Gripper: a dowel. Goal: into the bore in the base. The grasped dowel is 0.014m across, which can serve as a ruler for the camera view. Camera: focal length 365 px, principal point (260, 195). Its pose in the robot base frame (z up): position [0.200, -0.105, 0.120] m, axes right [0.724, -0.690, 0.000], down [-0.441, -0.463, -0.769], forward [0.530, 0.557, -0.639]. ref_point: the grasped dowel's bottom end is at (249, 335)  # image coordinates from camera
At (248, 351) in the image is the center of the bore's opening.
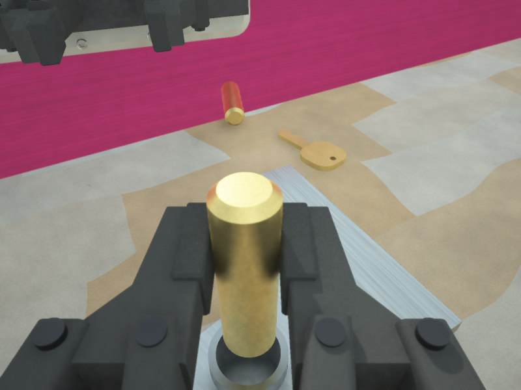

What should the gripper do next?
It's lined up and straight, so slide it straight in.
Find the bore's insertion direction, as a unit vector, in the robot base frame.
[0.00, 0.00, -1.00]
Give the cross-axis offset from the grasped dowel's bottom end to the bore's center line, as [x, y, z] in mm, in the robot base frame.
[-0.8, -0.2, 0.0]
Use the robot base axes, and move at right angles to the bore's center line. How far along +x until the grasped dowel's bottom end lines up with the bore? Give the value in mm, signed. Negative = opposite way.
-0.8
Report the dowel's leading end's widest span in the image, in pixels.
37 px
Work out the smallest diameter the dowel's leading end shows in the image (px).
35 px
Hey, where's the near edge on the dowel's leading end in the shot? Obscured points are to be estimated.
(250, 353)
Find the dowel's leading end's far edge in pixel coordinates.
(249, 318)
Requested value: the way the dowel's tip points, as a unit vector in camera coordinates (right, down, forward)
[0.00, 0.77, 0.64]
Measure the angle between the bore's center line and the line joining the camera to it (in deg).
27°
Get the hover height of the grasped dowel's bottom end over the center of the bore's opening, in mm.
7.2 mm
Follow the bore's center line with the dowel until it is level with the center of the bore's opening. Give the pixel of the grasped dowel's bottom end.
(250, 349)
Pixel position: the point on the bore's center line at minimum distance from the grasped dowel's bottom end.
(247, 338)
